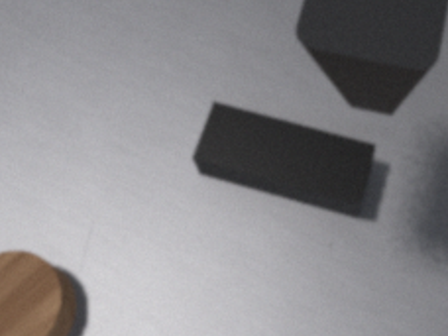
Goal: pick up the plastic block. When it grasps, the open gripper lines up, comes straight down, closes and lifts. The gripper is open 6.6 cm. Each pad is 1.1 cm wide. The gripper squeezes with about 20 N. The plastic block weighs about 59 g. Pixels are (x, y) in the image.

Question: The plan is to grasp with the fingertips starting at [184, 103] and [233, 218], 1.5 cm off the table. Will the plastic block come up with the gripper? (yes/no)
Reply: no
